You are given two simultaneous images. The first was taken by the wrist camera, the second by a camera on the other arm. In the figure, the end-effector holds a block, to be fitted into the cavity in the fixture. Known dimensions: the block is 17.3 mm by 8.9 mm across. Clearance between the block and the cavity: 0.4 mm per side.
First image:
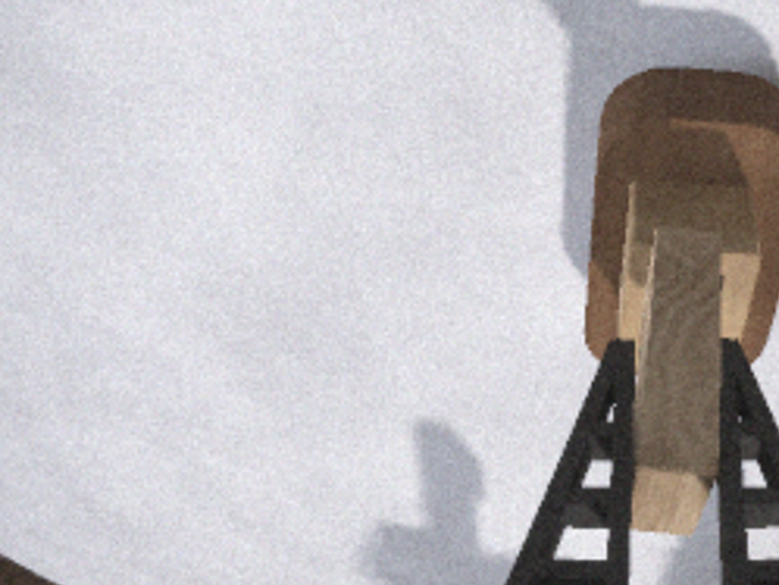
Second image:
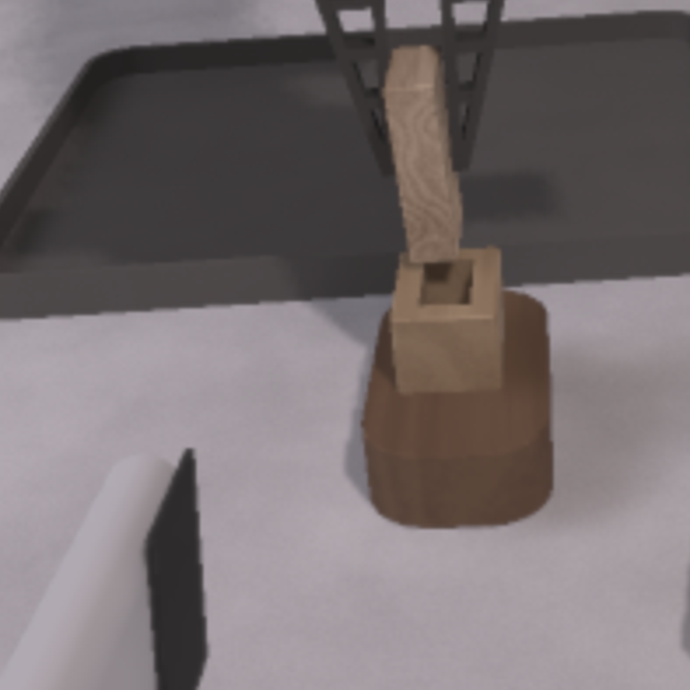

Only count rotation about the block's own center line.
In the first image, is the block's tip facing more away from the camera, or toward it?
away
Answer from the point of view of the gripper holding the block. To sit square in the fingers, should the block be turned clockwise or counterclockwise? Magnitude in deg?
counterclockwise, 6°
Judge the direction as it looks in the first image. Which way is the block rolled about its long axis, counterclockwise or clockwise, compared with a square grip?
clockwise
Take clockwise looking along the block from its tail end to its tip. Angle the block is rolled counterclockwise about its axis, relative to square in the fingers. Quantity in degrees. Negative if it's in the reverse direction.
-6
